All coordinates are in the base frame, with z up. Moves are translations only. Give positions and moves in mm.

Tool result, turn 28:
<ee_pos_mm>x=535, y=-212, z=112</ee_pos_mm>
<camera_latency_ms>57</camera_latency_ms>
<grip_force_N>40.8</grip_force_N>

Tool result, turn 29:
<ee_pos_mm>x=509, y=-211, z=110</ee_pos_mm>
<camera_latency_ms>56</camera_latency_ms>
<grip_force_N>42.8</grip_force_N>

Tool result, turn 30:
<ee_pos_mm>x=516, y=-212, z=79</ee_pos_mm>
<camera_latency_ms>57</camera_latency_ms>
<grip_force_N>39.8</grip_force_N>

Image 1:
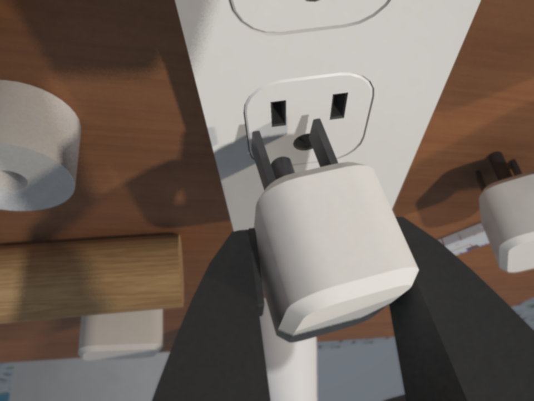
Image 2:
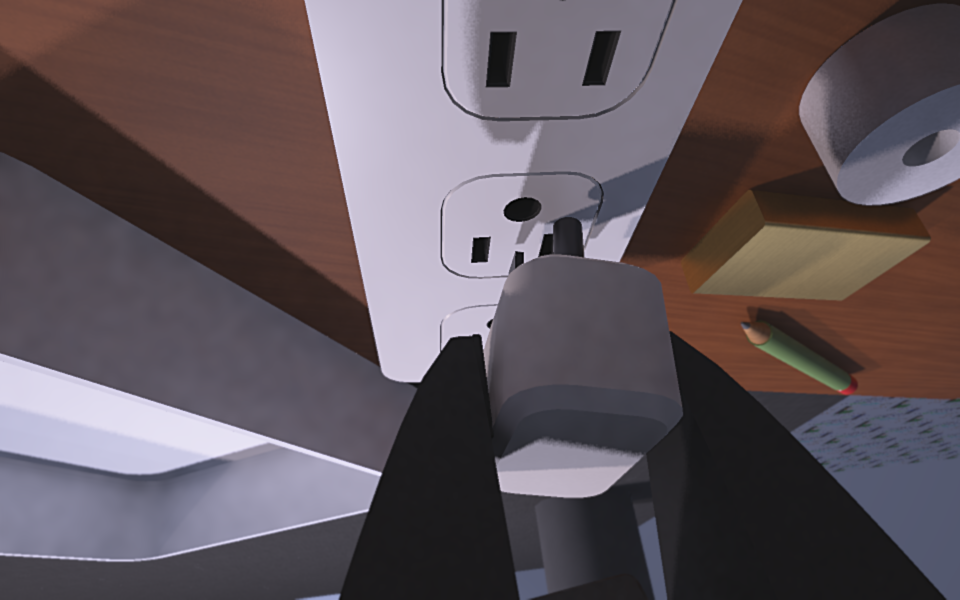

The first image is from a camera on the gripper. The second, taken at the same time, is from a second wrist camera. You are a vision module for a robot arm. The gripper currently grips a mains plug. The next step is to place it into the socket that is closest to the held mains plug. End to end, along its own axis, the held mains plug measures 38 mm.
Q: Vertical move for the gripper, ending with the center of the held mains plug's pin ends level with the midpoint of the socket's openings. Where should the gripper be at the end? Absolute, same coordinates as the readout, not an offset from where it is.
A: x=516, y=-212, z=75
